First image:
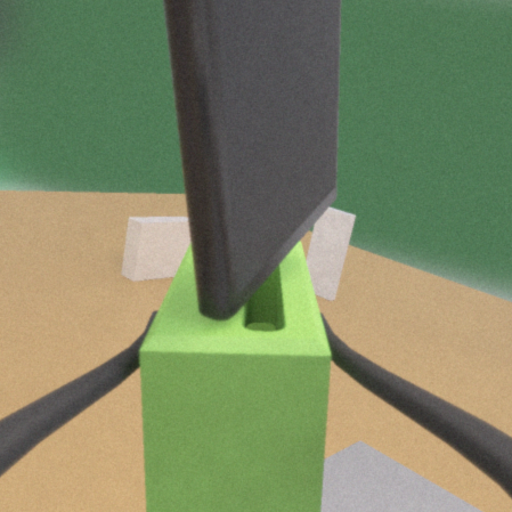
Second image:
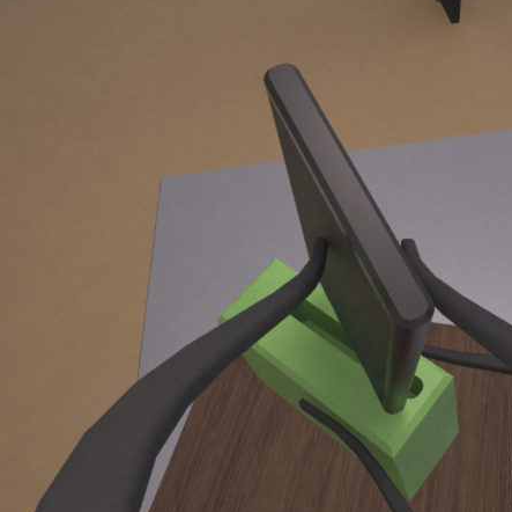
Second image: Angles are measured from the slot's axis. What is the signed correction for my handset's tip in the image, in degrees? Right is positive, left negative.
3.6°
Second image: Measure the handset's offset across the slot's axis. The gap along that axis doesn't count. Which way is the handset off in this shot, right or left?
It's off to the right.
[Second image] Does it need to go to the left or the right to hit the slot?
left
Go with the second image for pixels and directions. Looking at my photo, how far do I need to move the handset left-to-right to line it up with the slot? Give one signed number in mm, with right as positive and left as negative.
-4.1 mm
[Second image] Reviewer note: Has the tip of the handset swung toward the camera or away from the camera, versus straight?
The tip has swung 13.4° away from the camera.
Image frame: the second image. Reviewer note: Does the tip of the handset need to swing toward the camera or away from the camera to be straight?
The tip needs to swing 13.4° toward the camera.
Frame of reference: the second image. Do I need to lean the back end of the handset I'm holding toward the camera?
No.
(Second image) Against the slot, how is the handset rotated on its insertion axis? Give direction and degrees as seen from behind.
Clockwise 24.8°
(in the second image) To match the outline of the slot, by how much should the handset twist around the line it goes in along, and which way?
Anticlockwise, 24.8°.
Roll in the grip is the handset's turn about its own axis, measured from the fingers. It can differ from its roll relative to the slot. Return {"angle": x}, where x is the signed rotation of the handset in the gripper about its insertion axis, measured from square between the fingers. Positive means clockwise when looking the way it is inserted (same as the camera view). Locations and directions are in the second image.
{"angle": -27.5}
